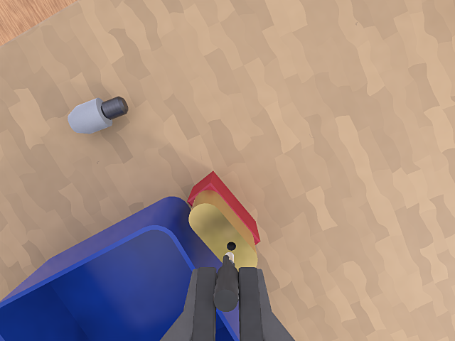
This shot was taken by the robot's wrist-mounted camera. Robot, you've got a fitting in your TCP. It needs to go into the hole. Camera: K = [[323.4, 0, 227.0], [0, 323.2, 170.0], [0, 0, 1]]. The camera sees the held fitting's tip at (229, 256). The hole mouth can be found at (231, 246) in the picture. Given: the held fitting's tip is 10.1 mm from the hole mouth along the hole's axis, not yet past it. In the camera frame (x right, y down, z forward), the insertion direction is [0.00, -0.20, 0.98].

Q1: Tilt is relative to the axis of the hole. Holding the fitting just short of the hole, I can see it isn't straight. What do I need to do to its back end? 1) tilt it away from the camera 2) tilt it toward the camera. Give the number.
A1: 1
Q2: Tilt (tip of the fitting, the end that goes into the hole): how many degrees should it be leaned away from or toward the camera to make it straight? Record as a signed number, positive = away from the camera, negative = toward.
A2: -4°
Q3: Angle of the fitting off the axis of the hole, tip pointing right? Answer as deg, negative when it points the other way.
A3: 2
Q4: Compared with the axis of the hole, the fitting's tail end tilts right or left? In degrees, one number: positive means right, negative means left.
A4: -2
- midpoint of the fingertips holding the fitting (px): (227, 276)
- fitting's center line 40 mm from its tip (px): (225, 300)
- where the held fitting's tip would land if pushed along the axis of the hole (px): (229, 246)
